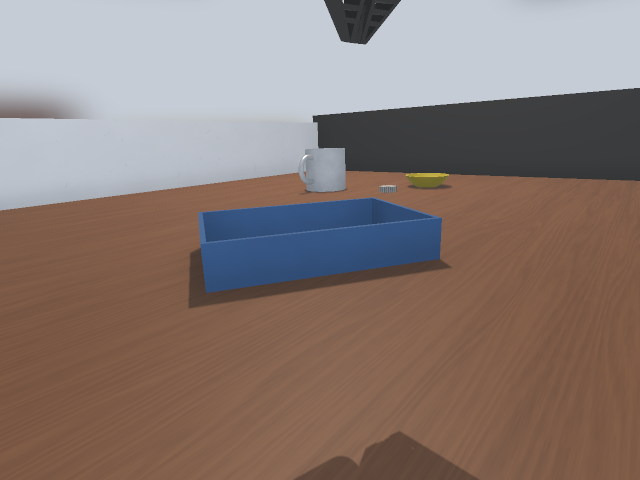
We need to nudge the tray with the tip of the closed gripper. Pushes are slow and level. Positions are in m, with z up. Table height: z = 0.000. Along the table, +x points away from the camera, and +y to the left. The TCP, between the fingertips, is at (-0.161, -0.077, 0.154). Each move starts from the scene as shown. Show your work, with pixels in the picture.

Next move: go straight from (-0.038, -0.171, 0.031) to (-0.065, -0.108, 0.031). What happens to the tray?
Center of mass: (310, 241)
Path: (441, 211) to (380, 219)
Looking along the push, its line passes 0.032 m left of the center of mass.
Pushing on the left turns it clockwise.
Answer: It slides, and turns clockwise by about 10° (seen from above).

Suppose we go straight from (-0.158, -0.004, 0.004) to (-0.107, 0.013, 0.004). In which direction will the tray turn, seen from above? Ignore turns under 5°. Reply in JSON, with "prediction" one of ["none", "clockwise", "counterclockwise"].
Center of mass: (310, 241)
Path: (246, 291) to (238, 267)
Looking along the push, its line passes 0.070 m left of the center of mass.
Pushing on the left turns it clockwise.
Answer: {"prediction": "clockwise"}

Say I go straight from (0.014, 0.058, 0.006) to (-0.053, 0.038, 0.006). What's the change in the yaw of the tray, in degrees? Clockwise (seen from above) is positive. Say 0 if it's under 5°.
Center of mass: (310, 241)
Path: (220, 231) to (224, 247)
Looking along the push, its line passes 0.077 m right of the center of mass.
Pushing on the right turns it counterclockwise.
Answer: -23

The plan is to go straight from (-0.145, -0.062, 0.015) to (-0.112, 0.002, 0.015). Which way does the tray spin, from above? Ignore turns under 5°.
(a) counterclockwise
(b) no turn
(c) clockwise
Center of mass: (310, 241)
Path: (332, 267) to (249, 255)
Looking along the push, its line passes 0.070 m left of the center of mass.
Pushing on the left turns it clockwise.
Answer: c

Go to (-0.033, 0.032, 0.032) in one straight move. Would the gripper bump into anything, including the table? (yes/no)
Path of the gripper's tip: (353, 42) to (232, 216)
Height above the table: 0.154 m to 0.032 m
Nothing is in the way.
Answer: no

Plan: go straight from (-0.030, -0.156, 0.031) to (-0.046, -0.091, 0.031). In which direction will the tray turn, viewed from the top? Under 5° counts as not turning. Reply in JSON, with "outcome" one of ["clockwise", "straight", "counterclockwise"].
Center of mass: (310, 241)
Path: (423, 210) to (359, 215)
The line of the push goes through the center of mass.
That leaves almost no lever to turn it.
Answer: {"outcome": "straight"}
